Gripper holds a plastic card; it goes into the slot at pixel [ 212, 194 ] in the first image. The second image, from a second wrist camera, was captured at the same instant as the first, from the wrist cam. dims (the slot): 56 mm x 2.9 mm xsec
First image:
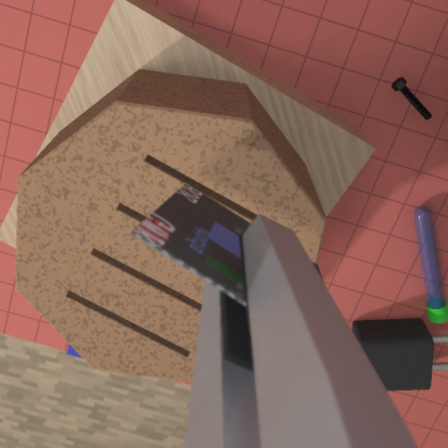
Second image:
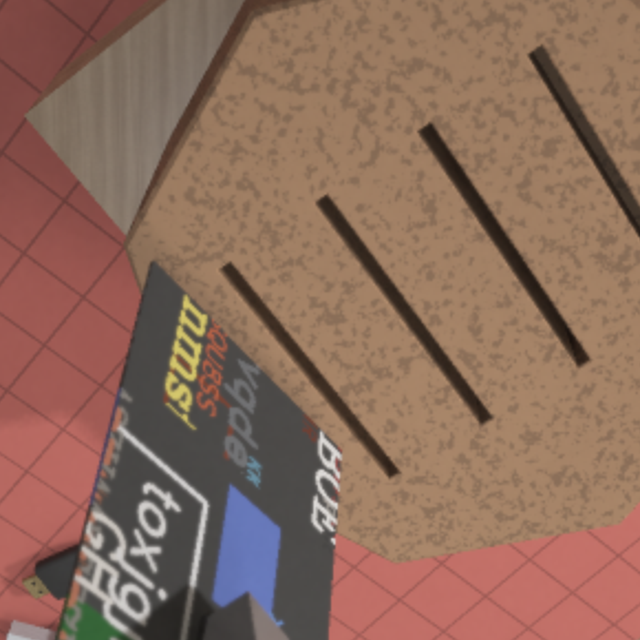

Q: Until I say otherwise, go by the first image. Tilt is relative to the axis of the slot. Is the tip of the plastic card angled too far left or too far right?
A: Too far right
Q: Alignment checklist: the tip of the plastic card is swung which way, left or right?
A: right
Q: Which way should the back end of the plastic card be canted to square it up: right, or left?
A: It should be canted right.
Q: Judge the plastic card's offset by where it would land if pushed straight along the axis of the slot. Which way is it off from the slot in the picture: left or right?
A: Right
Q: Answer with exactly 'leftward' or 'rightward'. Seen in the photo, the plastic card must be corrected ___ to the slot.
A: leftward
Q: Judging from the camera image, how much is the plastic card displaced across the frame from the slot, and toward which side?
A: 13.5 mm toward the right
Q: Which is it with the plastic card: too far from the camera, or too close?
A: Too far from the camera, 5.8 mm.
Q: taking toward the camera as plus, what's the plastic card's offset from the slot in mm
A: -5.8 mm
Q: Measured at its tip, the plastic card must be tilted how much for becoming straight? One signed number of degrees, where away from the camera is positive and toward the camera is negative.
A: -14°
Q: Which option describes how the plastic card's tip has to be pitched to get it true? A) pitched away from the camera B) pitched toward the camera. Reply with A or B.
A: B
